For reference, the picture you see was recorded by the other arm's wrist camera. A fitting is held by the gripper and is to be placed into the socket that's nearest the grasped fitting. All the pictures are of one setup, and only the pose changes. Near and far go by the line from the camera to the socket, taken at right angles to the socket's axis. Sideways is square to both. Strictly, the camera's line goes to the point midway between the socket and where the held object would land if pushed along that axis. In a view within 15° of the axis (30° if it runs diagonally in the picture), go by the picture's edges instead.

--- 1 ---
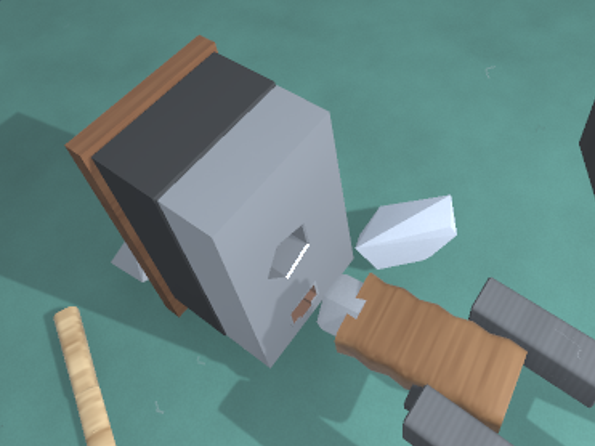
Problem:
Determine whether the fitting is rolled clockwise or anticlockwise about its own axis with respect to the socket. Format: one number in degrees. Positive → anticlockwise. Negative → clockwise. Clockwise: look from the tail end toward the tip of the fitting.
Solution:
2
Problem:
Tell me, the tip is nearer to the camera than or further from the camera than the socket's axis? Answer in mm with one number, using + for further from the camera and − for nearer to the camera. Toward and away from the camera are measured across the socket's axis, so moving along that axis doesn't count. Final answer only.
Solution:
5
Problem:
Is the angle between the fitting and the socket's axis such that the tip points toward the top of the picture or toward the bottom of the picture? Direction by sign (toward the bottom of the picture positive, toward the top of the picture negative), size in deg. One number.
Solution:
6
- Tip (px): (329, 299)
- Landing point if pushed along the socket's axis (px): (286, 270)
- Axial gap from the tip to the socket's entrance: 16 mm

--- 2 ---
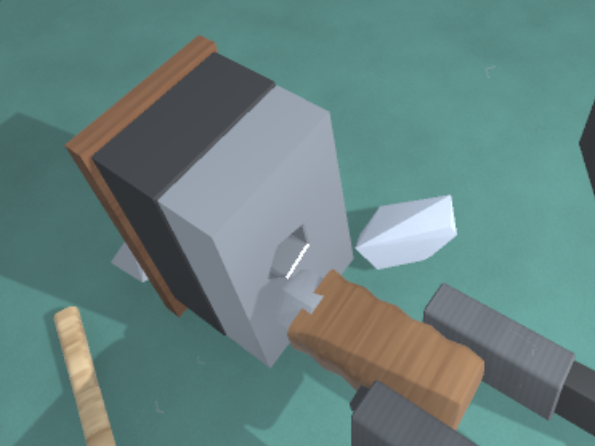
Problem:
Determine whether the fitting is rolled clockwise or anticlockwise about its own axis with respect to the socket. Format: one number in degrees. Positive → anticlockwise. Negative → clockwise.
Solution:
1
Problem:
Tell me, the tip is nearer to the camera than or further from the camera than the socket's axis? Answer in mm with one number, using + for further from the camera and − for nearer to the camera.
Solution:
-3
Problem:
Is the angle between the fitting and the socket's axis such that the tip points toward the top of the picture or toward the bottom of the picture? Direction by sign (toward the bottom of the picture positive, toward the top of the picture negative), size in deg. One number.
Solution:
2
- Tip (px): (291, 293)
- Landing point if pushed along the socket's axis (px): (269, 279)
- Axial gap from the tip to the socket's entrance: 8 mm

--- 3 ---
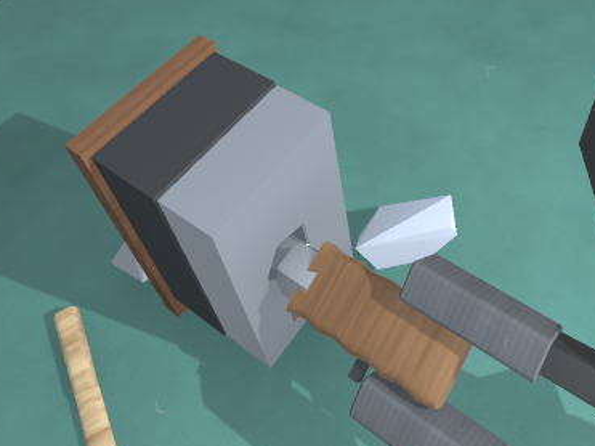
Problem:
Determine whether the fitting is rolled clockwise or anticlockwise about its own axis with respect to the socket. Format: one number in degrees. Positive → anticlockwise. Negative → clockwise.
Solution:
24
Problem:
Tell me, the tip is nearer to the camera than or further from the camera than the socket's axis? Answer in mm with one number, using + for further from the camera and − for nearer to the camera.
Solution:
-1
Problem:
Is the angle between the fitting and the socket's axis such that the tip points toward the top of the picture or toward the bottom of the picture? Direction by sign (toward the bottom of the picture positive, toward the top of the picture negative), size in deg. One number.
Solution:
0
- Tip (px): (290, 263)
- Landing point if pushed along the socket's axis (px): (285, 259)
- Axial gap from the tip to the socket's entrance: 2 mm

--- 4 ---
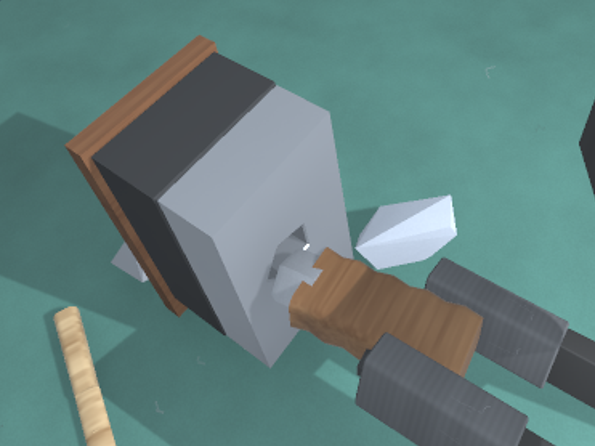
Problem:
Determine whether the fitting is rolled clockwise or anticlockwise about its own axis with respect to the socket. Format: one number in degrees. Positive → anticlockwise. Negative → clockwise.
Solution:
-10
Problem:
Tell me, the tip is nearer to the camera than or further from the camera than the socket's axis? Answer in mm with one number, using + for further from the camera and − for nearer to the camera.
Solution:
-4
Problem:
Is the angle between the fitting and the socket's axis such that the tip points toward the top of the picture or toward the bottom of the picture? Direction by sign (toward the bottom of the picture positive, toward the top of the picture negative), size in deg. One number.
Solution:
8
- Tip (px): (285, 274)
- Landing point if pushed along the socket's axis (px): (274, 267)
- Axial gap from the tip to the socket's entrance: 4 mm

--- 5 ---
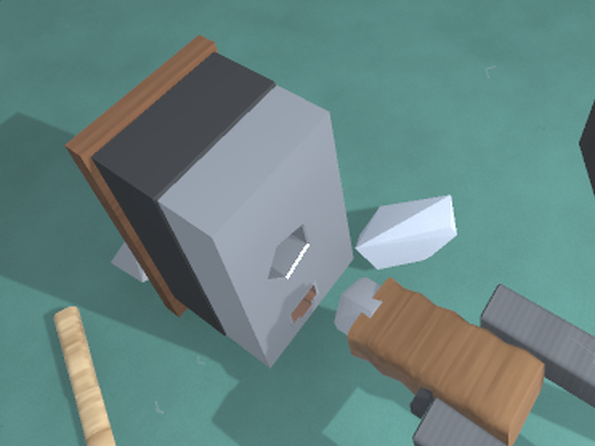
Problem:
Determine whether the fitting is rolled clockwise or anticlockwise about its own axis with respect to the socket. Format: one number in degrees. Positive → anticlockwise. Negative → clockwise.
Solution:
-4
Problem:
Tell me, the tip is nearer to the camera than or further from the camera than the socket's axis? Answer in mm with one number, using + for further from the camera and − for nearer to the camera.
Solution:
7
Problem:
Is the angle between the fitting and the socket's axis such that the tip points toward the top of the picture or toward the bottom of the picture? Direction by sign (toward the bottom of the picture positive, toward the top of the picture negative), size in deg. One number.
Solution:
3
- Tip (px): (349, 302)
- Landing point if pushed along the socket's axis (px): (293, 265)
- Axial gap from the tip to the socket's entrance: 21 mm

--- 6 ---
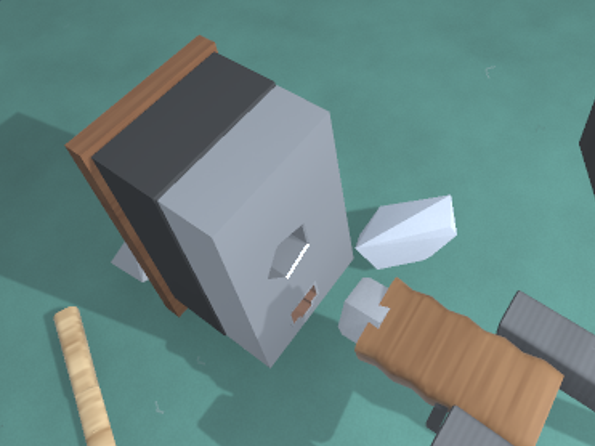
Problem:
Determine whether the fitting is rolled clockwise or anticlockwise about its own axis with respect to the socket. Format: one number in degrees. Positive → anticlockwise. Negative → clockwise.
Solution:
7
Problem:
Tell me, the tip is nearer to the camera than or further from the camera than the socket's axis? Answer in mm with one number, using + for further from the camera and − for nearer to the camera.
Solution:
-5
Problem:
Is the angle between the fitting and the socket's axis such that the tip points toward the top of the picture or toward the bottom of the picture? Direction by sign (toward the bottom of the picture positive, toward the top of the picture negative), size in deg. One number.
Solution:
2
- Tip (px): (352, 302)
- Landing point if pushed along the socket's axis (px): (280, 255)
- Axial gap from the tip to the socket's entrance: 26 mm

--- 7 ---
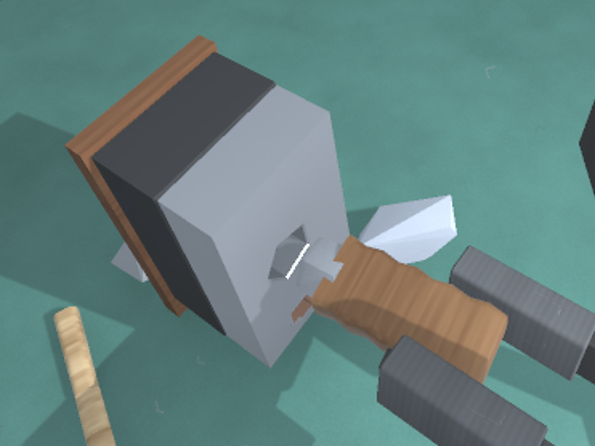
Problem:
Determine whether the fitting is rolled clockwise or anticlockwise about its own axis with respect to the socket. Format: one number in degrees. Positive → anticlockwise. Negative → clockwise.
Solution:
8
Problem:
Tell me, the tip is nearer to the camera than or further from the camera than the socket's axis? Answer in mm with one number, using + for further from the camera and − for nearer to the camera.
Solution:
-5
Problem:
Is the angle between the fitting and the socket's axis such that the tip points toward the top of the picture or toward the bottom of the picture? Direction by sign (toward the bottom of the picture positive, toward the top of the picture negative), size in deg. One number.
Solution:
4
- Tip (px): (310, 261)
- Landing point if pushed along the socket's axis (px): (286, 246)
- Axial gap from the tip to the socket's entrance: 9 mm

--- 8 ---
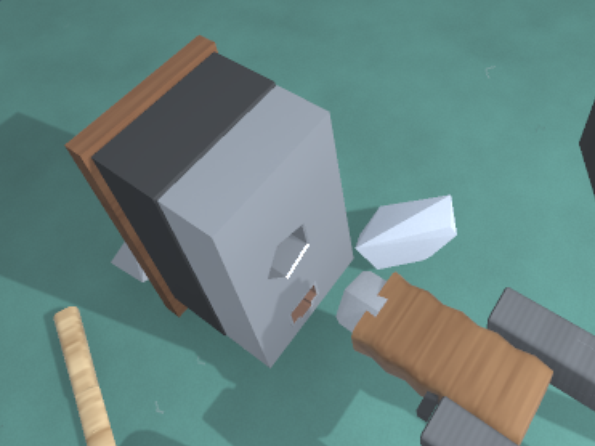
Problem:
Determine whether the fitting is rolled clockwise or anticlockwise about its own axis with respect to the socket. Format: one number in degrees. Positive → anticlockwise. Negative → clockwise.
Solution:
0
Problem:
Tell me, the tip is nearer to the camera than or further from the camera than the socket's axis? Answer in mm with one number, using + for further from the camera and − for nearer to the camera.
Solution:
0
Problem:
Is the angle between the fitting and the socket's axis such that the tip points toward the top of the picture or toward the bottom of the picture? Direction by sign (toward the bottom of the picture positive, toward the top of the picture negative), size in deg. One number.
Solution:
0
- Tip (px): (351, 295)
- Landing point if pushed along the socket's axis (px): (289, 254)
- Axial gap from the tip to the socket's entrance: 23 mm
